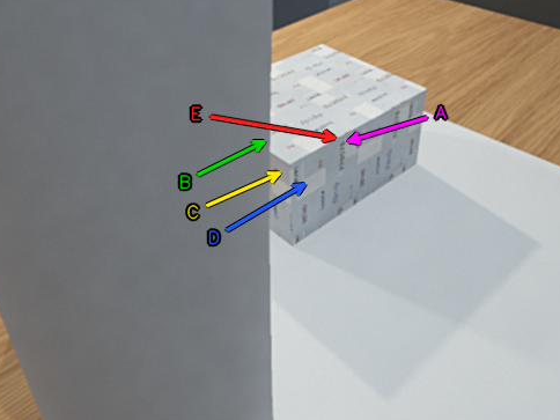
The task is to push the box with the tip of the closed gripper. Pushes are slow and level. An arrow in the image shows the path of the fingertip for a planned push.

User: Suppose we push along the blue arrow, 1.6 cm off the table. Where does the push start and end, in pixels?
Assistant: From (227, 230) to (303, 184)

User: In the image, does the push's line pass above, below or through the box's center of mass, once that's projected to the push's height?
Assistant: Below it

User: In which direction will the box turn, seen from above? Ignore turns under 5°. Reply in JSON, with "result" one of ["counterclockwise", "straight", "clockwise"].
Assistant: {"result": "counterclockwise"}
